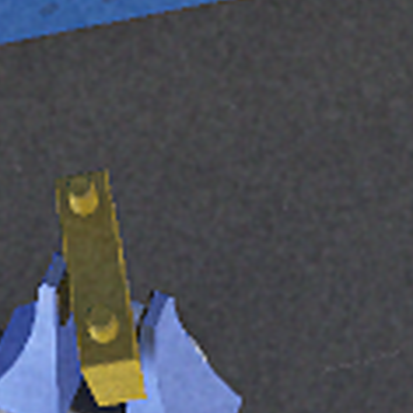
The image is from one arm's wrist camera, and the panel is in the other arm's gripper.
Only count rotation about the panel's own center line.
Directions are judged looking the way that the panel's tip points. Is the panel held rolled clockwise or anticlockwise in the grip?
Clockwise
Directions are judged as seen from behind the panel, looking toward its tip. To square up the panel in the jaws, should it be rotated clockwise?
No
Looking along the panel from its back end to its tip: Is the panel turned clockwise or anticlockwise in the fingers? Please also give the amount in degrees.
Clockwise, 32°
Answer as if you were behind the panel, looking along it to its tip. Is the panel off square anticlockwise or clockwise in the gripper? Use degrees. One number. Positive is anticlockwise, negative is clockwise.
-32
